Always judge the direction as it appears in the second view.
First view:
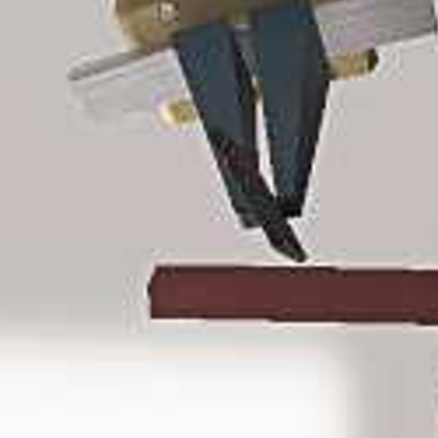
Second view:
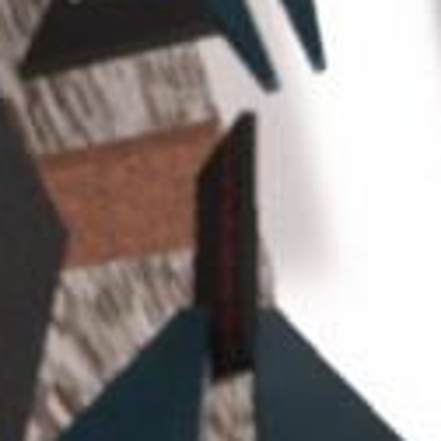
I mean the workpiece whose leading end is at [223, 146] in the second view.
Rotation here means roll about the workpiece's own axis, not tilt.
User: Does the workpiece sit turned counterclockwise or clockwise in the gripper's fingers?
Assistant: Clockwise
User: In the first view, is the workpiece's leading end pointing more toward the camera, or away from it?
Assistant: Toward
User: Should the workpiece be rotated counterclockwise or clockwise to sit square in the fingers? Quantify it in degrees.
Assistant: Counterclockwise, 16°
